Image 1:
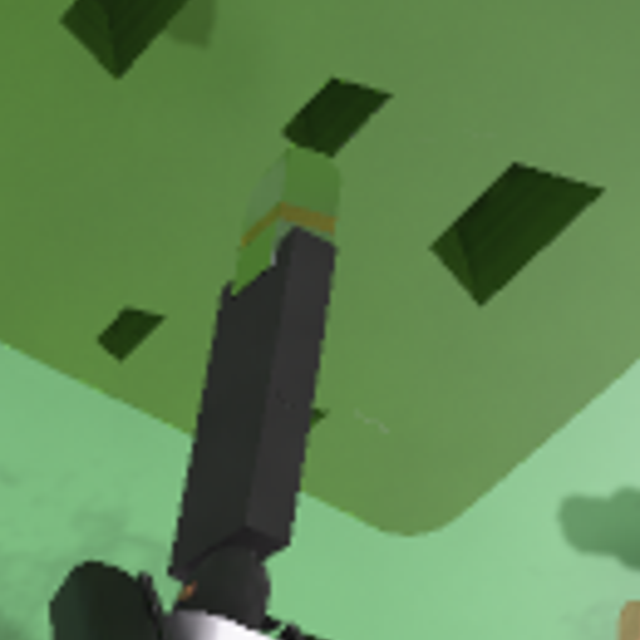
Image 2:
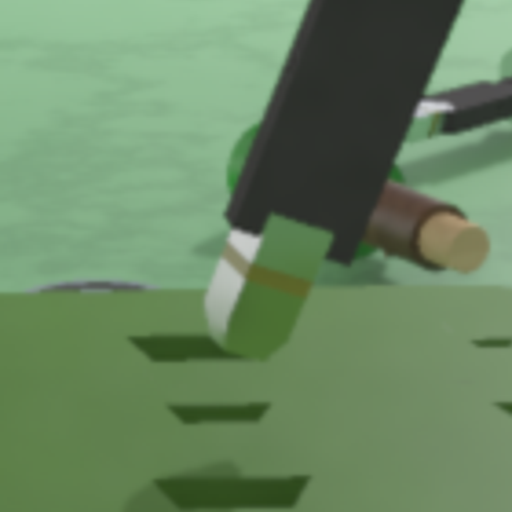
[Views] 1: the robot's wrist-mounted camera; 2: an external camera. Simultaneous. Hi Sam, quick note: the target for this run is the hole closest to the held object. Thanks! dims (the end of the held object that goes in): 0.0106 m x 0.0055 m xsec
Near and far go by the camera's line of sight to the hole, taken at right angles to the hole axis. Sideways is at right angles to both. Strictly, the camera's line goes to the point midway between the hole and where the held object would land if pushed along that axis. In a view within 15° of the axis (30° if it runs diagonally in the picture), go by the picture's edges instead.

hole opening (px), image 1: (330, 119)
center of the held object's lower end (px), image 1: (295, 162)
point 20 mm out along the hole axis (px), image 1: (364, 242)
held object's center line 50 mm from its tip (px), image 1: (218, 603)
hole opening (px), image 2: (219, 413)
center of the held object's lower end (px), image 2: (241, 350)
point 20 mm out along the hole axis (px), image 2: (221, 239)
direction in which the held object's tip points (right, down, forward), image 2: [-0.33, 0.82, 0.47]
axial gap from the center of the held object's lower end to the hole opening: 8.9 mm
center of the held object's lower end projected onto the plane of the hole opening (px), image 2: (239, 426)
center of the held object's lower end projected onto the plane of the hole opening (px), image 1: (282, 110)
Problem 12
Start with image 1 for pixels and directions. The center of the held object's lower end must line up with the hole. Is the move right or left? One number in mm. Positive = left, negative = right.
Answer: -4.7
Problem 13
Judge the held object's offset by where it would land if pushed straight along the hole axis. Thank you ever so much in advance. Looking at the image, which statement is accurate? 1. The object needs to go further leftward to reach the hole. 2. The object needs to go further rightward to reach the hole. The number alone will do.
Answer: 2
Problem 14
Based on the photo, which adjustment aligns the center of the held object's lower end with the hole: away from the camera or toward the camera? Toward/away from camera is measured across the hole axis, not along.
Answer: away
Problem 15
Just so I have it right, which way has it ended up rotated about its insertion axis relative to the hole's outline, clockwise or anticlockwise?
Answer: Anticlockwise
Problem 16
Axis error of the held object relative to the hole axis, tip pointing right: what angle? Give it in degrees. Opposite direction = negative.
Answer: 18.2
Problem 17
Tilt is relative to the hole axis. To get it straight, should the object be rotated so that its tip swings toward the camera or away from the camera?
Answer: Away from the camera
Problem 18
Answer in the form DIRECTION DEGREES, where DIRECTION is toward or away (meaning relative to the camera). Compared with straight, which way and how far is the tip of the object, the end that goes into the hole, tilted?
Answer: toward 10.5
